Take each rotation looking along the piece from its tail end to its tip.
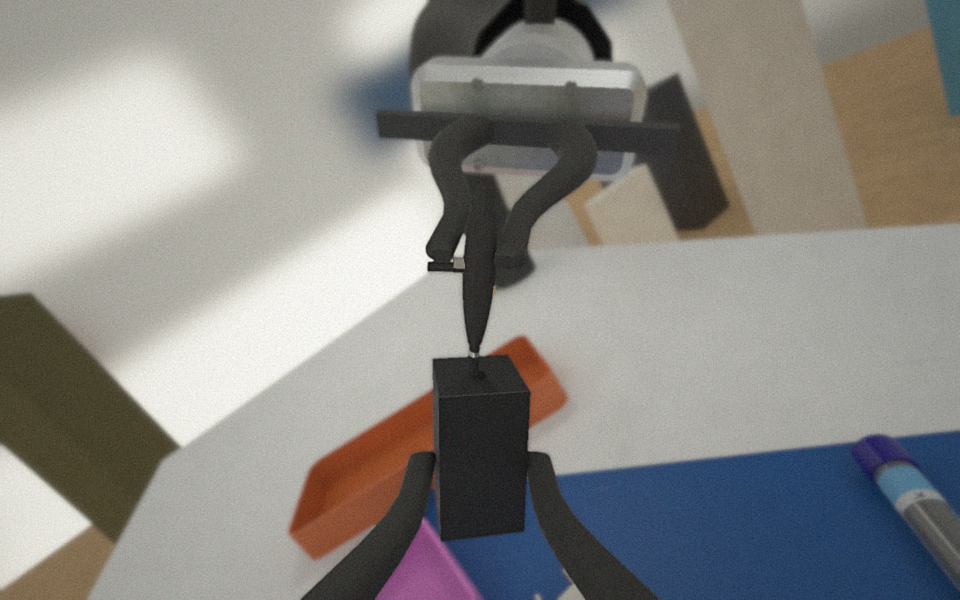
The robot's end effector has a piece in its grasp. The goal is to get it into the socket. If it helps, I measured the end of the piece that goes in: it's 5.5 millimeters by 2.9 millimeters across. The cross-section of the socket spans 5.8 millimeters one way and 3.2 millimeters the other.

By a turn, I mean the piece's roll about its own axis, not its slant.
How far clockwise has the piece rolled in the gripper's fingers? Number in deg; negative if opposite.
-17
